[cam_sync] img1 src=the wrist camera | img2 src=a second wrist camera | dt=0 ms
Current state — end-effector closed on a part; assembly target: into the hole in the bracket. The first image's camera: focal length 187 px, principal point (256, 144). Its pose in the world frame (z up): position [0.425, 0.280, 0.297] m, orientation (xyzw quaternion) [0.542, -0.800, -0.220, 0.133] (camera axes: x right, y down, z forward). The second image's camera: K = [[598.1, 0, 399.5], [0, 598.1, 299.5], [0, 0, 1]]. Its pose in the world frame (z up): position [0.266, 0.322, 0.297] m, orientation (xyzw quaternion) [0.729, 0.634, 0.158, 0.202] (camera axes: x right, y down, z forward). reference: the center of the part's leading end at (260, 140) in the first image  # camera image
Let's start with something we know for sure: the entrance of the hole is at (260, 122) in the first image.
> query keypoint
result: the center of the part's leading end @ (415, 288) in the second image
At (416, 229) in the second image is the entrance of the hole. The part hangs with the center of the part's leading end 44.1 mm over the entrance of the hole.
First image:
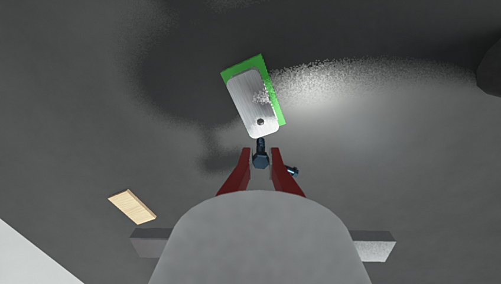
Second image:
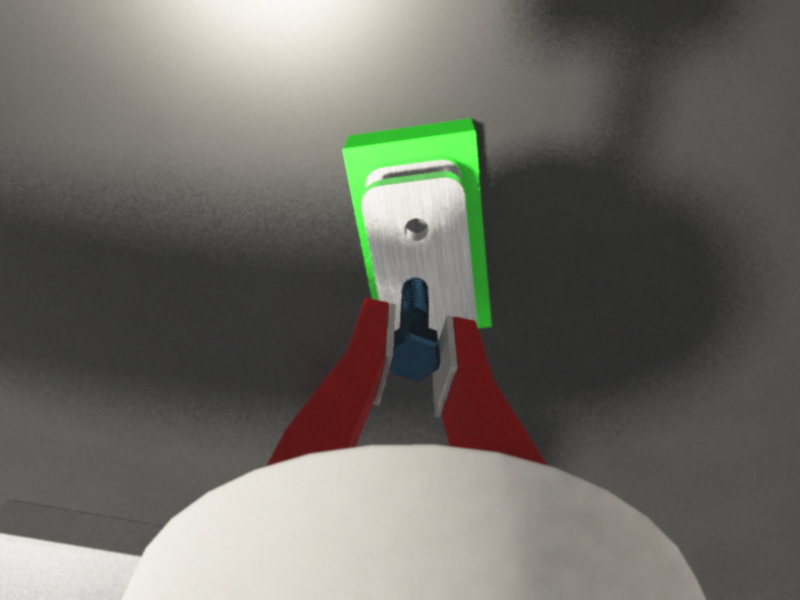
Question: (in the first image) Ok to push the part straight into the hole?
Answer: Yes. It's lined up and straight, so slide it straight in.
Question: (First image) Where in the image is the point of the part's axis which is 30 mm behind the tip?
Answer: (260, 158)
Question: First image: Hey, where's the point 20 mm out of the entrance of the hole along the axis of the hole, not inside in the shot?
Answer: (260, 129)
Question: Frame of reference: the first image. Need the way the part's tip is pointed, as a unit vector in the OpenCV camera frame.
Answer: [0.02, -0.50, 0.87]
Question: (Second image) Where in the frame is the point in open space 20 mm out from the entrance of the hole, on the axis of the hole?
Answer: (416, 253)
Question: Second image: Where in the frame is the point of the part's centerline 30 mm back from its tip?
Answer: (413, 346)
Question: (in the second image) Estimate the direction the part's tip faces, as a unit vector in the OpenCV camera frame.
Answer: [0.03, -0.49, 0.87]
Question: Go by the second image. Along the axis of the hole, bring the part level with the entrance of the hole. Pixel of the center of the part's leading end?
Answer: (415, 229)
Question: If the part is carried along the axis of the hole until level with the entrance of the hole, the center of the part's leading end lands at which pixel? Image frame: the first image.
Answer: (260, 122)
